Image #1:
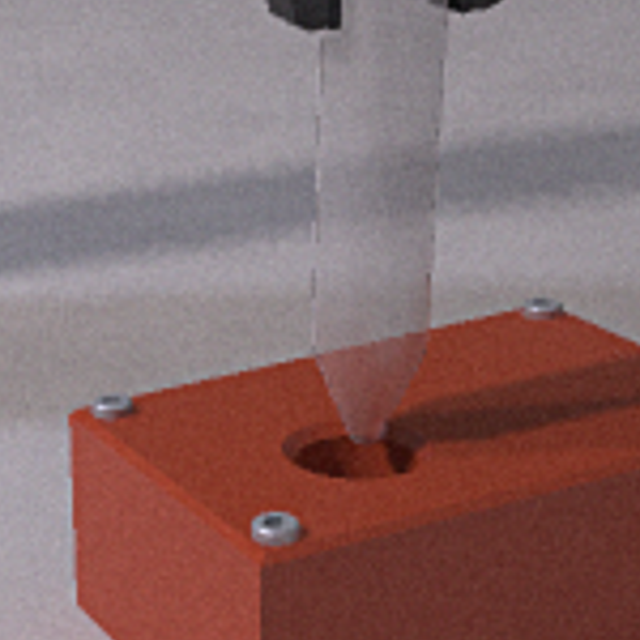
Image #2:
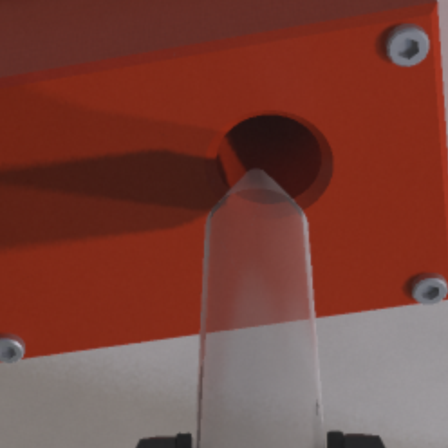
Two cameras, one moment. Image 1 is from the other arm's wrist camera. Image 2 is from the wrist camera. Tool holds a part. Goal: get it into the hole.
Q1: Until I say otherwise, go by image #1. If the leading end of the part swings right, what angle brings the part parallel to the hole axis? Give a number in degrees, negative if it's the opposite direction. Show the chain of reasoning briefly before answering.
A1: Leading end at x=364, y=439
50 mm back along its center line: x=378, y=120
If it were straight, that would be at x=378, y=120
The difference has a component of 0.1 px right
At about 7.18 px/mm, that's 0.1 / 7.18 = 0.0 mm
Its back end leans asin(0.0 / 50) = 0° that way
So: 0
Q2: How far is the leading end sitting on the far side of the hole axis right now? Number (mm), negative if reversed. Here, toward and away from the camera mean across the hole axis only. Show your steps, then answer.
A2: Image #1: leading end at x=364, y=439, hole at x=356, y=448
Image #2: leading end at x=255, y=178, hole at x=269, y=166
Let g be the gap along the axis, d the offset away from image #1's camera, and s the offset to the right in image #1
s ≈ 1.2 mm
In image #1 it looks 1.4 mm out along the axis: 0.91 g + 0.41 d = 1.4
In image #2 it looks 2.0 mm out along the axis: 0.55 g + 0.75 d - 0.36 s = 2.0
Solving: g = 0.1 mm, d = 3.2 mm
So: +3.2
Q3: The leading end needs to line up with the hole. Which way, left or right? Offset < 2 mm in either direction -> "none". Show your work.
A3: Leading end at x=364, y=439, hole at x=356, y=448
Gap along the axis ≈ 0.1 mm
Pushed straight in, it lands at x=364, y=440
Its miss has a component of 7.6 px right
Scale that way ≈ 6.59 px/mm
Offset = 7.6 / 6.59 = 1.2 mm
So: none
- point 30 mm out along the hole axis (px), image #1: x=364, y=262
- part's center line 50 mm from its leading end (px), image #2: x=258, y=378
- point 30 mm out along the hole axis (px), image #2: x=272, y=274
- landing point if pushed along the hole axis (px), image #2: x=255, y=178
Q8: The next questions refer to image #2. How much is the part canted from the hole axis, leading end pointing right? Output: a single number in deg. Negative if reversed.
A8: 0
